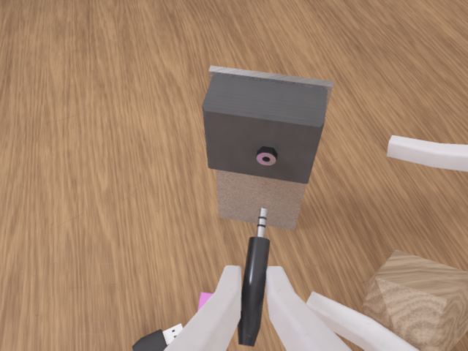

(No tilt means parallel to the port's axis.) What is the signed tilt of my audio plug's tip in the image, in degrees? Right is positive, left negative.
-3°

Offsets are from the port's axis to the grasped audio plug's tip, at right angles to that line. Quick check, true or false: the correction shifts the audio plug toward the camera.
True

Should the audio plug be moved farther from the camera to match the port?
No

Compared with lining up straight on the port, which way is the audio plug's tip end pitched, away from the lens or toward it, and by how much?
Toward the lens, 9°

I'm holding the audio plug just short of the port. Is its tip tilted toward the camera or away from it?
Toward the camera.

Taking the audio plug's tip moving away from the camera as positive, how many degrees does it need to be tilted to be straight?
9°

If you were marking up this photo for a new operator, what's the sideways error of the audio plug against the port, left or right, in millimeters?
Right, 2.9 mm
